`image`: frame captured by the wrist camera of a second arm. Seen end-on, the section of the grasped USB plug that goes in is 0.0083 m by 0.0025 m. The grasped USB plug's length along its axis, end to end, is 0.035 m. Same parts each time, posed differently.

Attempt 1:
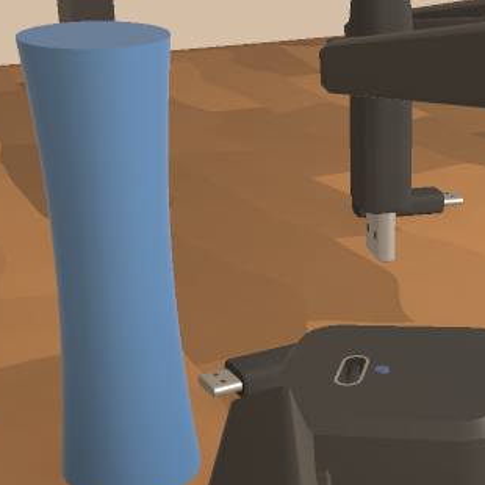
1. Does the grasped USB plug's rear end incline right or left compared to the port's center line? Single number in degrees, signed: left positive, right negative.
-2

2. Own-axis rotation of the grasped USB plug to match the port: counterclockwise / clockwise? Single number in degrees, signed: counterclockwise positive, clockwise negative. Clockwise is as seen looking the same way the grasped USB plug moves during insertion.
-25

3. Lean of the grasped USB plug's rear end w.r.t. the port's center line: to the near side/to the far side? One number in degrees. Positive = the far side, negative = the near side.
+2

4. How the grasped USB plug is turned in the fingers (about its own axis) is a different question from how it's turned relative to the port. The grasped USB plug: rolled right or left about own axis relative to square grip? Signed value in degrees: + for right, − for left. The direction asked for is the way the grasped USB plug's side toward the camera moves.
+25

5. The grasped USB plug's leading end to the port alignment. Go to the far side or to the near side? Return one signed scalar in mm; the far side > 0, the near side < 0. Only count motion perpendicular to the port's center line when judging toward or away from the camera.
-3.7

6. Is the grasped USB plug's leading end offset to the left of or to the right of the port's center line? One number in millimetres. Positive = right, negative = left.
+4.8
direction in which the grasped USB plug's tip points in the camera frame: [0.04, 0.86, 0.50]

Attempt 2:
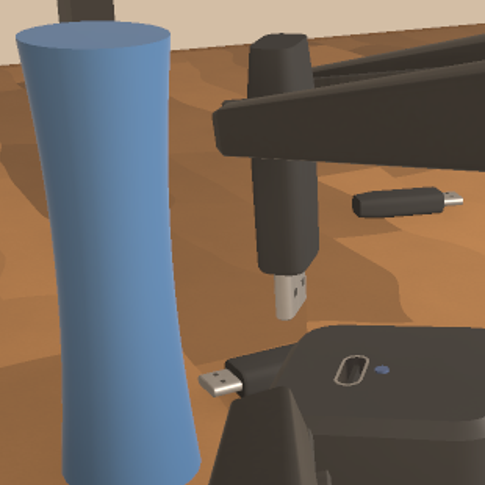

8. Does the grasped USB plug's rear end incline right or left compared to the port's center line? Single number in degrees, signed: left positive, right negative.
-2

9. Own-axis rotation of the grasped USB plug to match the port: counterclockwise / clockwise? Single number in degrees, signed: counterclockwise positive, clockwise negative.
+3

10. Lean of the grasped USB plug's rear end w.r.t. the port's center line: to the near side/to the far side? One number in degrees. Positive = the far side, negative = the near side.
-3

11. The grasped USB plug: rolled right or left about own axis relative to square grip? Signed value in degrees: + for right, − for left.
-3

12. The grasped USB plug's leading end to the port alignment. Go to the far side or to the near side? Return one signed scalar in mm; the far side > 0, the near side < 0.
+1.3

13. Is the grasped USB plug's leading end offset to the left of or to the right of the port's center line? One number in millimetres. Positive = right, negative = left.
-8.0
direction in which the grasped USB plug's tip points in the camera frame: [0.05, 0.82, 0.57]

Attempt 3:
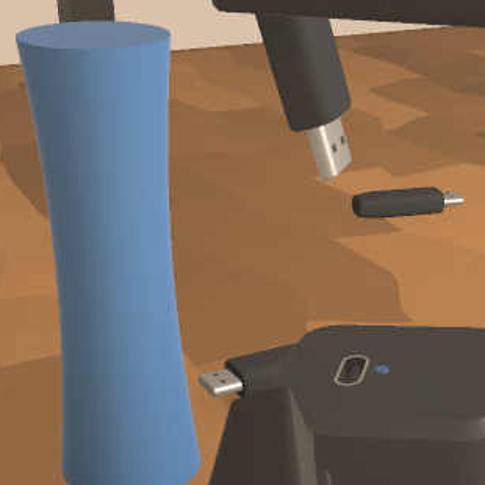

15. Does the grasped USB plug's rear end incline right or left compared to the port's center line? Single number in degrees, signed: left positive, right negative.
+13

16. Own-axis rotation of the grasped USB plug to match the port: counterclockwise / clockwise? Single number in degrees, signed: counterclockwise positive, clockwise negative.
+6

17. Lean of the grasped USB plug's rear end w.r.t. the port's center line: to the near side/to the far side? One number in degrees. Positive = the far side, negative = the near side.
+3

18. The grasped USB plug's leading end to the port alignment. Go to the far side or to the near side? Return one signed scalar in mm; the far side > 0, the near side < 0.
-3.4

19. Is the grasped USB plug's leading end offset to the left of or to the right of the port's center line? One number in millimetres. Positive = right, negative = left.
-0.6
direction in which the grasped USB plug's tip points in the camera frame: [0.30, 0.83, 0.46]

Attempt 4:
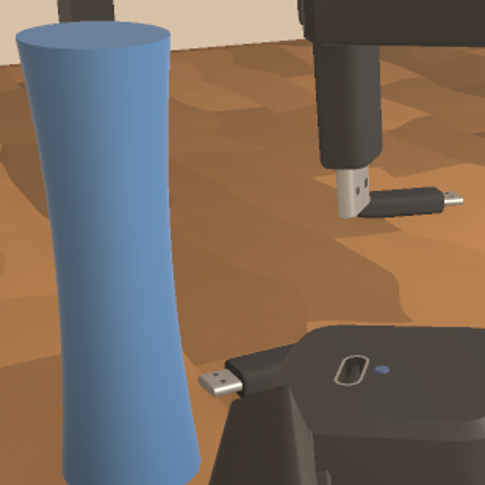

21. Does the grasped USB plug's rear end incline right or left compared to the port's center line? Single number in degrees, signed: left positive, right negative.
0

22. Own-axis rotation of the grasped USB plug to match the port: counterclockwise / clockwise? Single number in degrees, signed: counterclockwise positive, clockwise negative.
+8

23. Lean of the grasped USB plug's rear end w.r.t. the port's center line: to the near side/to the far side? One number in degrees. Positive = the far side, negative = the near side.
0

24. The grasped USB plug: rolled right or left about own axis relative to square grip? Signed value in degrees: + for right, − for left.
-24

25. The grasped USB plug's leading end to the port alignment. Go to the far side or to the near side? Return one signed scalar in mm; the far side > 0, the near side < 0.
-6.5

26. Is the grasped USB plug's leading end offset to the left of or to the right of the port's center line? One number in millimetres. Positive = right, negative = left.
+1.5
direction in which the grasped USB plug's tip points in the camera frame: [0.08, 0.84, 0.53]

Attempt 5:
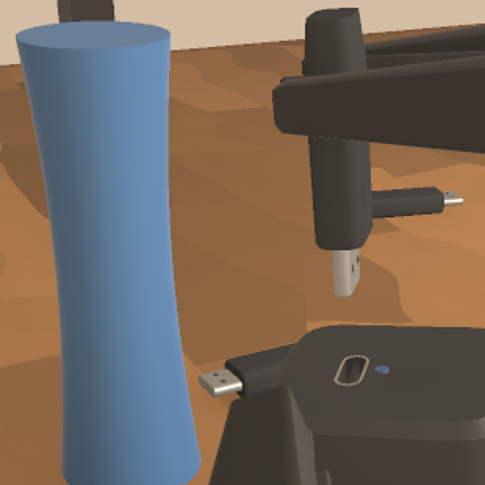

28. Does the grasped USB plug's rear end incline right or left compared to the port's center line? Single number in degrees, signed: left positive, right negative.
0

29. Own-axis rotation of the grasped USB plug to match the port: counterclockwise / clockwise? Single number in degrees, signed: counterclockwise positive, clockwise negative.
0

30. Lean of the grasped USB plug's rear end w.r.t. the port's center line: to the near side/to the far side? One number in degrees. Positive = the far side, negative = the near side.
0

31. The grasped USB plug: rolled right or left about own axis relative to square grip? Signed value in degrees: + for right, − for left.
0

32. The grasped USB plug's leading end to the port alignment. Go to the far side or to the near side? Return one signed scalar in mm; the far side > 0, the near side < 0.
0.0

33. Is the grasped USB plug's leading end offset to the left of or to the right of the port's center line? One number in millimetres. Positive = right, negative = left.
0.0
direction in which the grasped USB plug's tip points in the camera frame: [0.08, 0.84, 0.53]
